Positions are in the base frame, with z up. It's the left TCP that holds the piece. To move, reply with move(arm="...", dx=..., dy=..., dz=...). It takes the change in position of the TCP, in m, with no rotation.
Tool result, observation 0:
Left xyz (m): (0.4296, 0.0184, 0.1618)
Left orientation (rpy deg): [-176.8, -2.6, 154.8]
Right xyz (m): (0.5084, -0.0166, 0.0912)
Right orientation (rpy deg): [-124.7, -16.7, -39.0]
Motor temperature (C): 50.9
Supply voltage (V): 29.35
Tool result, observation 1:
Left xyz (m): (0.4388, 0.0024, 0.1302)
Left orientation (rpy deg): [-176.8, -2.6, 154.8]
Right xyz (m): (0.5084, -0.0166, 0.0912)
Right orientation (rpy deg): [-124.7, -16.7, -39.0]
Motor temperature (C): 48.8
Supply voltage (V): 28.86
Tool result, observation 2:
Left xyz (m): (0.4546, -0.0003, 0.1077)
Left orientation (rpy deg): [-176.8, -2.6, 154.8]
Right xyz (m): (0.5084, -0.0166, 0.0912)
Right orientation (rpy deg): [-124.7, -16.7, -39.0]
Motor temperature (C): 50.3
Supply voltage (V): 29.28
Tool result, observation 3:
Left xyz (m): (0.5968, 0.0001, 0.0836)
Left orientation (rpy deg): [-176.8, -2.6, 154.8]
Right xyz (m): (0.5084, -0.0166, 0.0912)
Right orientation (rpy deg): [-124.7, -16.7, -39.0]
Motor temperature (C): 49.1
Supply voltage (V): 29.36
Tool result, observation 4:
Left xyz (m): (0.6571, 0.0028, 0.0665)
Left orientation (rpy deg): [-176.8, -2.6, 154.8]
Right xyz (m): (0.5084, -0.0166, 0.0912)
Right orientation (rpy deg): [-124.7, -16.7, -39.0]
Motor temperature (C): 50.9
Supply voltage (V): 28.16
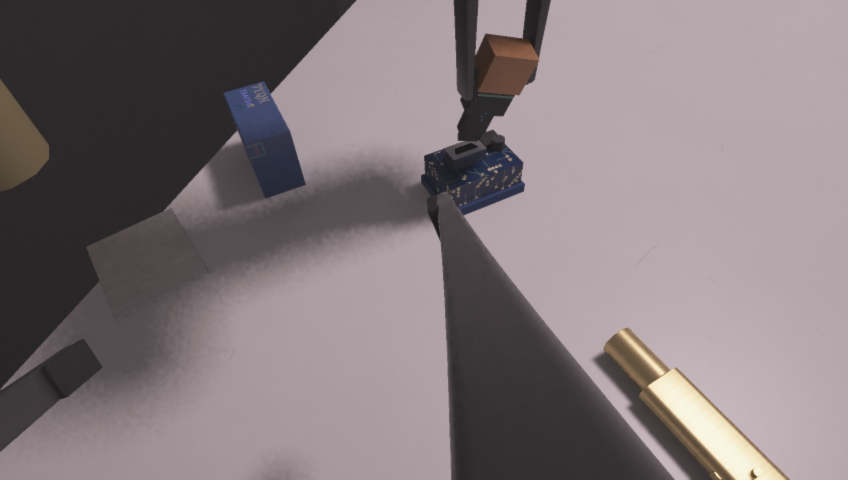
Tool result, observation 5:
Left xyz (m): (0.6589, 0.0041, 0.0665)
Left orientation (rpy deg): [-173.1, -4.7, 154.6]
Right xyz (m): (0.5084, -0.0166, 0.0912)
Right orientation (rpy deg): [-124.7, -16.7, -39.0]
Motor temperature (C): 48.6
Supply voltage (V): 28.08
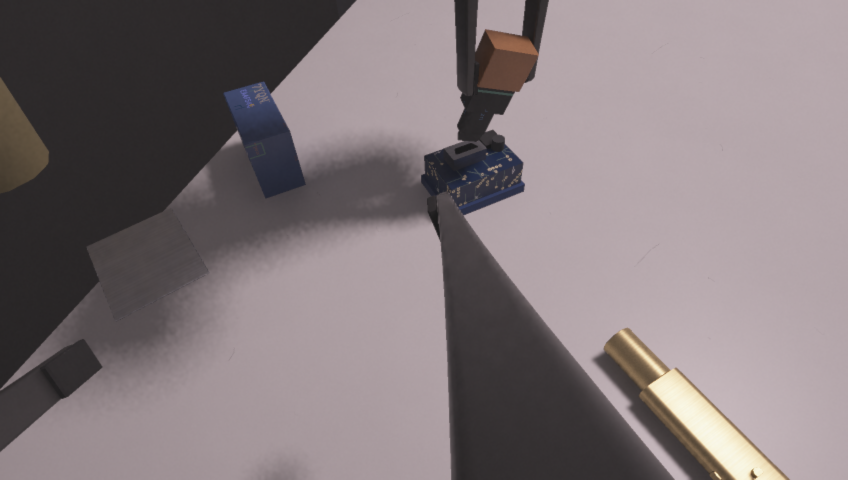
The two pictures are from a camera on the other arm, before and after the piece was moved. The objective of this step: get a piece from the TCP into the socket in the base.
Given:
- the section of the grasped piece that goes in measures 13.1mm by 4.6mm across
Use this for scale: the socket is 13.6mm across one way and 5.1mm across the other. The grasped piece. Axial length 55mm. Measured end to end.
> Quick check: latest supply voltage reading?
28.08 V

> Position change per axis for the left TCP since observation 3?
(0.0621, 0.0040, -0.0171)
